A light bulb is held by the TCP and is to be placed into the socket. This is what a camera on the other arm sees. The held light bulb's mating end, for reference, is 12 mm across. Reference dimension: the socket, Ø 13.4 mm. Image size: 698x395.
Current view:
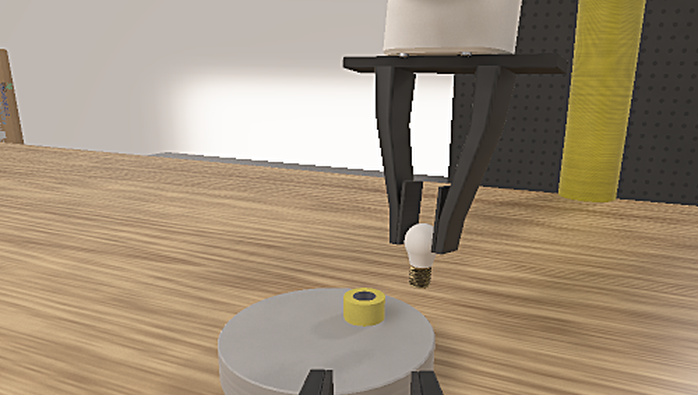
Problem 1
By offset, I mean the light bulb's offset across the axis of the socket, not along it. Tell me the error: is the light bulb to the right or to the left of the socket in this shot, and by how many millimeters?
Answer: To the right, 30.5 millimeters
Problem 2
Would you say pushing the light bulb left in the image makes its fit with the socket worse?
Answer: No
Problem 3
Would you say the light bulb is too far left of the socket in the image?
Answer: No
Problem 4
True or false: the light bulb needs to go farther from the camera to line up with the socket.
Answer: True
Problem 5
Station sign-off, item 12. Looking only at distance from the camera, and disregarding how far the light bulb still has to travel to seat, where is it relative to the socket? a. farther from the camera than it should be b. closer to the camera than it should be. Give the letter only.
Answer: b
